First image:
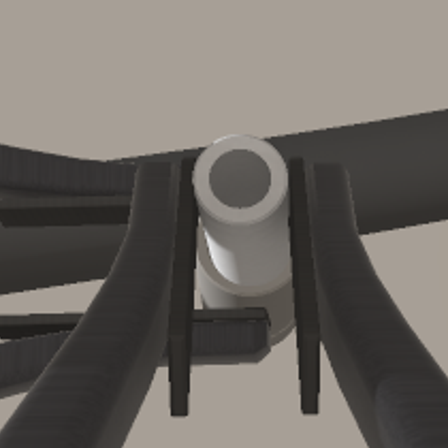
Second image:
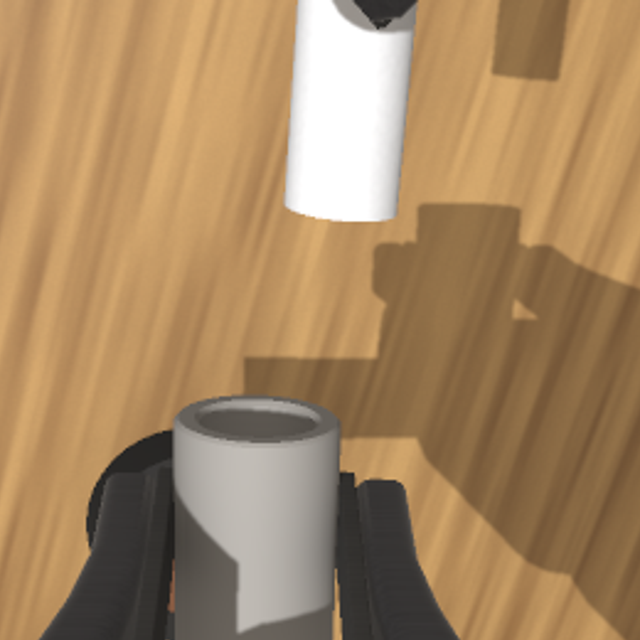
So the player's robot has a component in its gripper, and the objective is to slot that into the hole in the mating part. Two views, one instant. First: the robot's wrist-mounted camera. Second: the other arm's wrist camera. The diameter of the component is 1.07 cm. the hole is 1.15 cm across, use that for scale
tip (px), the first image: x=250, y=246
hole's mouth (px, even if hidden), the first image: x=249, y=241
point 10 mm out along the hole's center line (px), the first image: x=248, y=219
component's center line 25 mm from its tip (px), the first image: x=241, y=189
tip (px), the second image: x=340, y=208
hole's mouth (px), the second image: x=258, y=417
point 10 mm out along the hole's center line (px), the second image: x=259, y=317
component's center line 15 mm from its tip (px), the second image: x=354, y=40
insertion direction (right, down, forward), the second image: [-0.05, 0.90, 0.43]
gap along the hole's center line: 20.6 mm
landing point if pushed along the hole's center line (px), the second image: x=332, y=419
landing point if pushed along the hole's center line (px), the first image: x=252, y=290

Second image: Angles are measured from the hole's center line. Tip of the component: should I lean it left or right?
Right.

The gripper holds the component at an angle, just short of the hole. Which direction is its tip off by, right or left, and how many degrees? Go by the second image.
Left, 2 degrees

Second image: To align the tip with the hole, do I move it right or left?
left

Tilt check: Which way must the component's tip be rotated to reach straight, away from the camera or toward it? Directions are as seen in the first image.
The tip must be rotated 2° toward the camera.

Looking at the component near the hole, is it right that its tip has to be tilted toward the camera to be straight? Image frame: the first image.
Yes

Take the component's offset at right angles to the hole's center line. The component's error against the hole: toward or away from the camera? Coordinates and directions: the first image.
Toward

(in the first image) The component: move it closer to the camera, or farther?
Farther
